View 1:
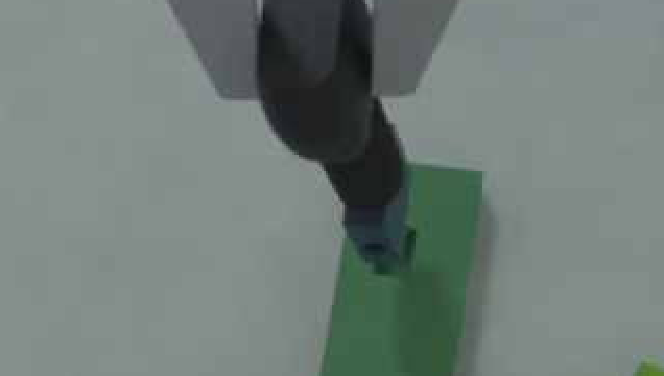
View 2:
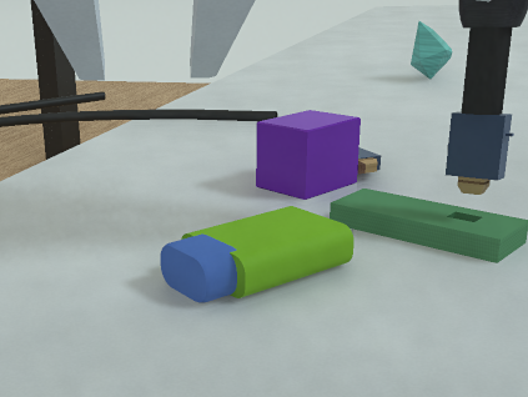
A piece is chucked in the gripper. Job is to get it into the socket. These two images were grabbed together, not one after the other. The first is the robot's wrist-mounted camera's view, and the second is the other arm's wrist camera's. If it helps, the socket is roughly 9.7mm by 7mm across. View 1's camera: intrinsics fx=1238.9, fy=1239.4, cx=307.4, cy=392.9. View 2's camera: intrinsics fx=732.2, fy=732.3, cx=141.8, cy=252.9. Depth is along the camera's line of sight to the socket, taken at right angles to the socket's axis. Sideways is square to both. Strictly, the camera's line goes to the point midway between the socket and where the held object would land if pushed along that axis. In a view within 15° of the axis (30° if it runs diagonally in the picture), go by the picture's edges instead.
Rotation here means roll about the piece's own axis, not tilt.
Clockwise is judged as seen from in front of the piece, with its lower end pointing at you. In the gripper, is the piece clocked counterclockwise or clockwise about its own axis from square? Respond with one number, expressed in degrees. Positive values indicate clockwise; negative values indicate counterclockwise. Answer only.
-7
